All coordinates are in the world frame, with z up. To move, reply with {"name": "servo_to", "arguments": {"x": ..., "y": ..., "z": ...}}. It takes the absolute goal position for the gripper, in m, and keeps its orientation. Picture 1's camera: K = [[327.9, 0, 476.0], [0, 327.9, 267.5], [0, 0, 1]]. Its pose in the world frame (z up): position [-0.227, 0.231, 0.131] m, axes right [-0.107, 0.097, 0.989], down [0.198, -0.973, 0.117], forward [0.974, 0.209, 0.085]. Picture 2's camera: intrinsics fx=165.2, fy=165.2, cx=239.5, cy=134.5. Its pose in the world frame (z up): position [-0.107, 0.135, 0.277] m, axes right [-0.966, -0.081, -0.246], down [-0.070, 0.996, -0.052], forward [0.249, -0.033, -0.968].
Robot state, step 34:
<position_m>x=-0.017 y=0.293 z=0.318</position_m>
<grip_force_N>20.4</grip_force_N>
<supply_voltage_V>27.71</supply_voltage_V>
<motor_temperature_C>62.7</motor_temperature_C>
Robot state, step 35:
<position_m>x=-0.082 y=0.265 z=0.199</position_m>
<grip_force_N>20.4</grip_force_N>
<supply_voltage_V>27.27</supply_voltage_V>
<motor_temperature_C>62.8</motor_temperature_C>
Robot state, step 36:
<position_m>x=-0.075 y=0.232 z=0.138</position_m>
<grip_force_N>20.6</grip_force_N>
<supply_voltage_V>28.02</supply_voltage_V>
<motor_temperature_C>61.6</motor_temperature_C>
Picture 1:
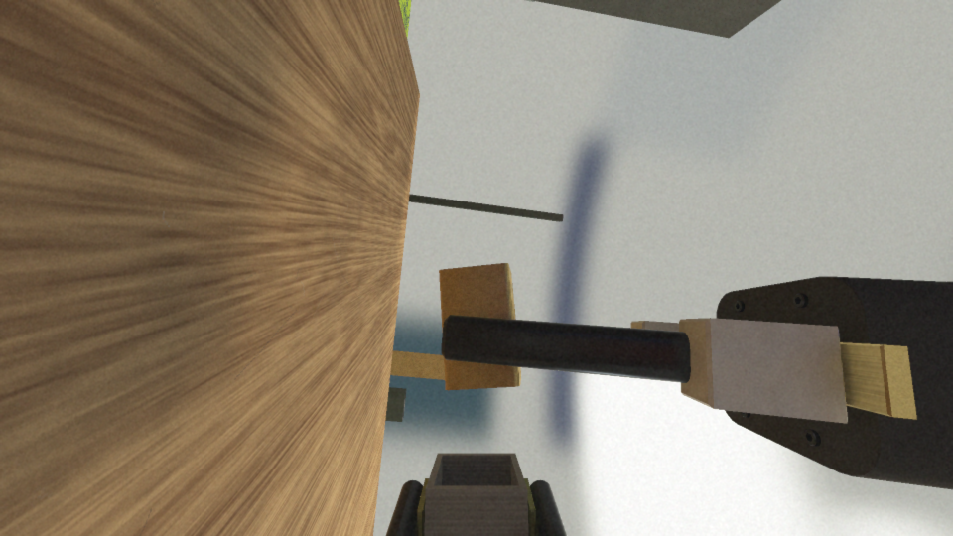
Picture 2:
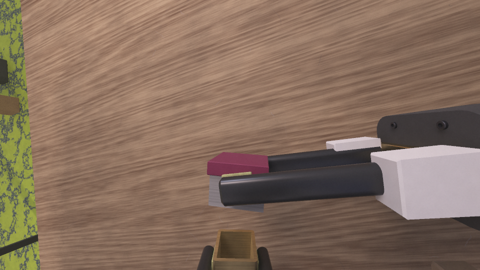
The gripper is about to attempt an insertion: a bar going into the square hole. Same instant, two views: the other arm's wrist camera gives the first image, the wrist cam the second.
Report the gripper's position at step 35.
x=-0.082 y=0.265 z=0.199
